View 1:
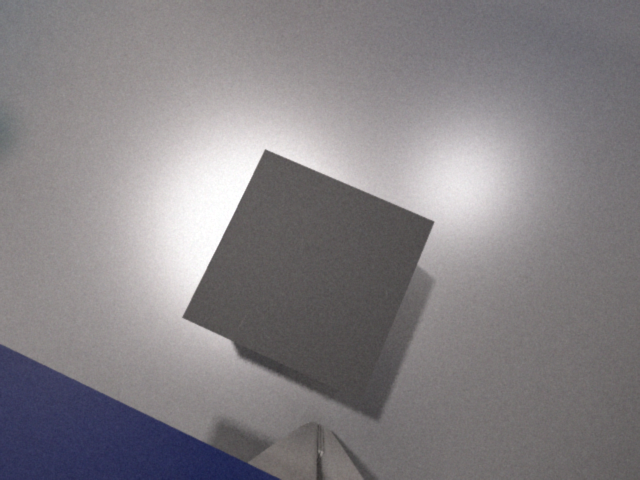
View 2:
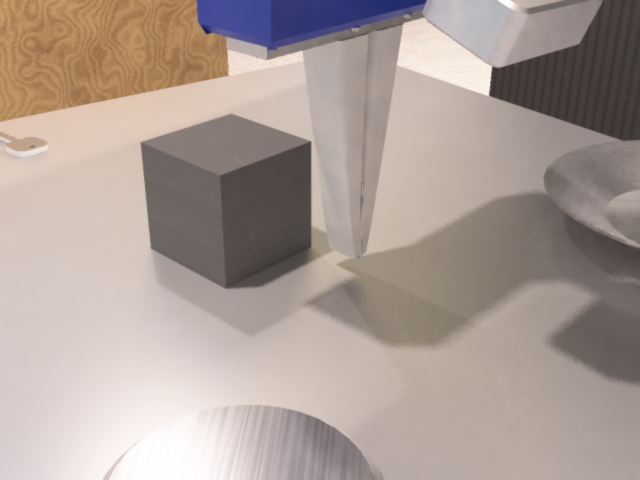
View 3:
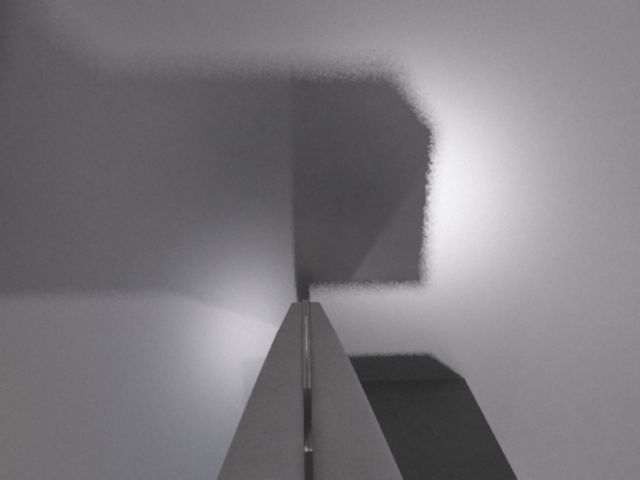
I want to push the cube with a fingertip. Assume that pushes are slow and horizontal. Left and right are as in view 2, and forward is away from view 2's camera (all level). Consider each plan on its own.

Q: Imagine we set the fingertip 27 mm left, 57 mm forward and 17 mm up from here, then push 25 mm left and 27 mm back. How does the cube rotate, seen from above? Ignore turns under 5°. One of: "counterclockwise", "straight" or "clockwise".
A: straight

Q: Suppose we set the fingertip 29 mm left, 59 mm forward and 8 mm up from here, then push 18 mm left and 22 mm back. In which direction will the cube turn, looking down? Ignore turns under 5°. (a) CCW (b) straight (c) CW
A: b

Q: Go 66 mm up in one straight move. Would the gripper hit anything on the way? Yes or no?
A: No

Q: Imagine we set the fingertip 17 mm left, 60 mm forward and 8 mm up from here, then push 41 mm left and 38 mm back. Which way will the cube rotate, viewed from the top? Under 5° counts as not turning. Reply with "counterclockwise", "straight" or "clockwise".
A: straight

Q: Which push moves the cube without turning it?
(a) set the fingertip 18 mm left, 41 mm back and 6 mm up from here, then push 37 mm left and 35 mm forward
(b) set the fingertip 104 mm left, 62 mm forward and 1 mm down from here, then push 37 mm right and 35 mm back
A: (b)

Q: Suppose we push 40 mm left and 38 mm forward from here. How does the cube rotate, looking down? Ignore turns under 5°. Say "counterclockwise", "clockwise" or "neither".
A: counterclockwise

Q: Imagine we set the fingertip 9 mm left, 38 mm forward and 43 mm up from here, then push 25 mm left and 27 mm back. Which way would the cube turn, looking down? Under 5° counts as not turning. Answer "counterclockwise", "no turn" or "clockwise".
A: clockwise

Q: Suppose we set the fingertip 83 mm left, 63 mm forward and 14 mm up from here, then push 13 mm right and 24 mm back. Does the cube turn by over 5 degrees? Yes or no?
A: No

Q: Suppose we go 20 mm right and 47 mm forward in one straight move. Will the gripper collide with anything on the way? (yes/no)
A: no

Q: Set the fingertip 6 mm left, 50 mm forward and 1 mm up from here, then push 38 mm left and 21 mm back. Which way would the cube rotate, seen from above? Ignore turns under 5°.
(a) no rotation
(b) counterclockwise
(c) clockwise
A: a
